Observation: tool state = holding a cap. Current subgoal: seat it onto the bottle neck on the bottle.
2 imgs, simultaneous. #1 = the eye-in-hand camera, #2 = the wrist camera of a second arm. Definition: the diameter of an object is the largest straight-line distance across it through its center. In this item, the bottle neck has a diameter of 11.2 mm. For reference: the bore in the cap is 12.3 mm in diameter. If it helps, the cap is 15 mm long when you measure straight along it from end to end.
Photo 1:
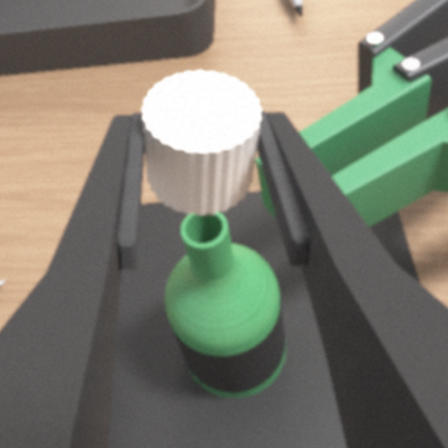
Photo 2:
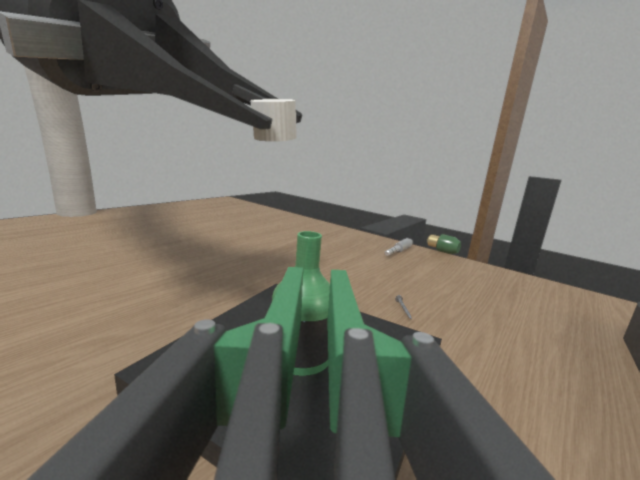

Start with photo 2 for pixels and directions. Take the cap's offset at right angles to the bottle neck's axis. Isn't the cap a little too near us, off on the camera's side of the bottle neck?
No

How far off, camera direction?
5 mm too far from the camera.

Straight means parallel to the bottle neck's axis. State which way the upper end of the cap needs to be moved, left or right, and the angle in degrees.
Right, 5 degrees

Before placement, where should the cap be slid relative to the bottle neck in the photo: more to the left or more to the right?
It should be slid more to the right.

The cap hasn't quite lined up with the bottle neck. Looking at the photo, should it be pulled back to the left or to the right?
It should be pulled back to the right.

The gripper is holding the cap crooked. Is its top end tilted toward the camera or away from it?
toward

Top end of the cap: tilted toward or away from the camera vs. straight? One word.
toward

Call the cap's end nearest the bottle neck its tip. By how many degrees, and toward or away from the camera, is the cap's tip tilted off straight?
8 degrees, away from the camera.
